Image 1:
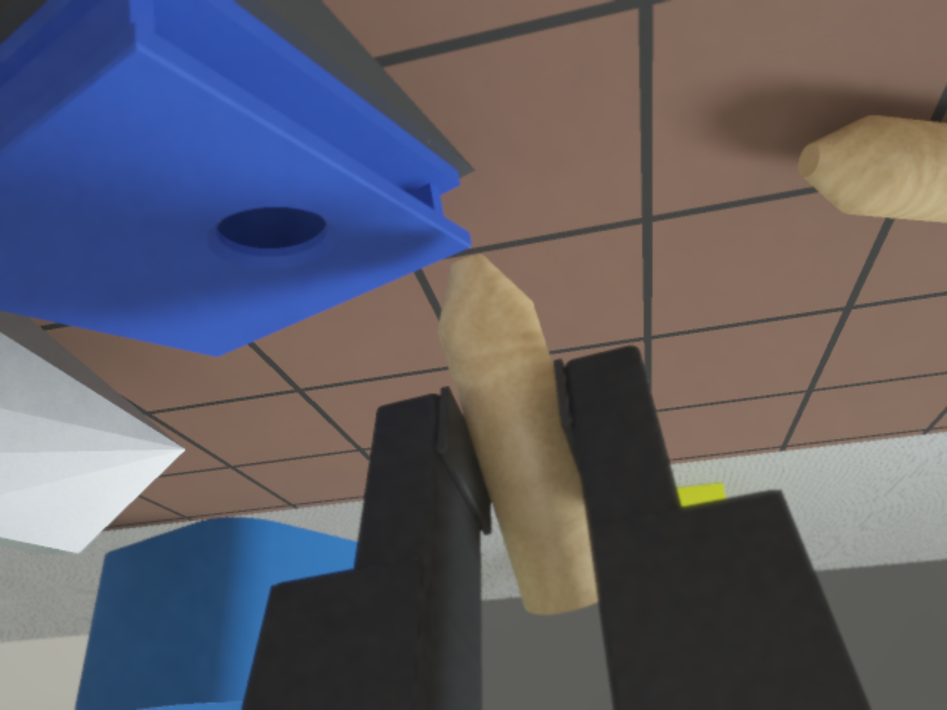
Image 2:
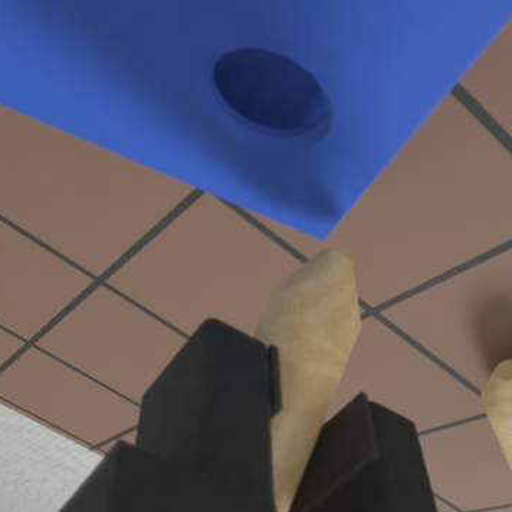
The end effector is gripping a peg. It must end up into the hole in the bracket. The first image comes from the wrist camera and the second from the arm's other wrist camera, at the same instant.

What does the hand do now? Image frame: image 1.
Tilt the peg's back end 9° to the left and 15° nearer to the camera, pivoting on its tip. Move the peg 30.7 mm to the left and 5.2 mm nearer to the camera. Then push it straight in.
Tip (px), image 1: [466, 260]
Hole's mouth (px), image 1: [274, 240]
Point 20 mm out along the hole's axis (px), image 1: [285, 357]
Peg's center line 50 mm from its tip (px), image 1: [556, 542]
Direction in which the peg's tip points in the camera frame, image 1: [-0.30, -0.95, 0.01]
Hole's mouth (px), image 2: [263, 104]
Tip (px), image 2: [336, 256]
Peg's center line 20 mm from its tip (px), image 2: [294, 362]
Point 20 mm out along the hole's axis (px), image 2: [219, 220]
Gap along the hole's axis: 5.3 mm
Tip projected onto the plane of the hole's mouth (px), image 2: [344, 230]
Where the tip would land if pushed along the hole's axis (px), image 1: [461, 232]
